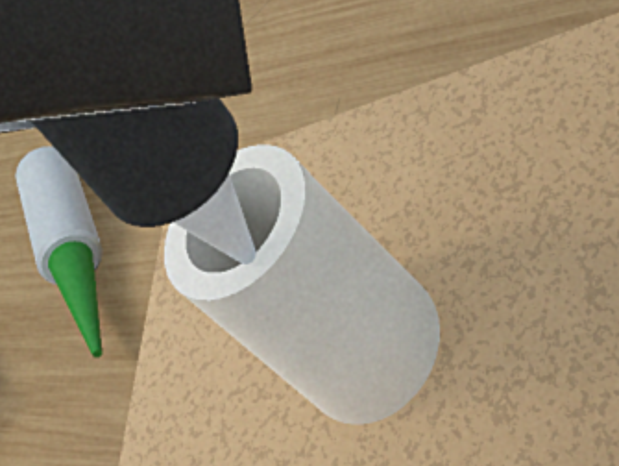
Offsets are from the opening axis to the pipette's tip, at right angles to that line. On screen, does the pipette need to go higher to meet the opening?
Yes

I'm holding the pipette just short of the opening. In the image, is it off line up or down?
down

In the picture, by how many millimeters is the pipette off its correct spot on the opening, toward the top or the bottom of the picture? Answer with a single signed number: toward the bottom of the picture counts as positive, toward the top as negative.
+2.1 mm

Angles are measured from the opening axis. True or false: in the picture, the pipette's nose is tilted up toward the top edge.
False

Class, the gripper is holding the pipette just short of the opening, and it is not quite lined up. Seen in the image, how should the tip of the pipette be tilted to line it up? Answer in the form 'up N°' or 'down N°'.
up 6°

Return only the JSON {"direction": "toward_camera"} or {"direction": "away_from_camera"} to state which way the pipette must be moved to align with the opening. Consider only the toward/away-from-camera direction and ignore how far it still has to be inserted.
{"direction": "away_from_camera"}

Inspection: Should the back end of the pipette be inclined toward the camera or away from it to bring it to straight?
The back end should be inclined 9° away from the camera.
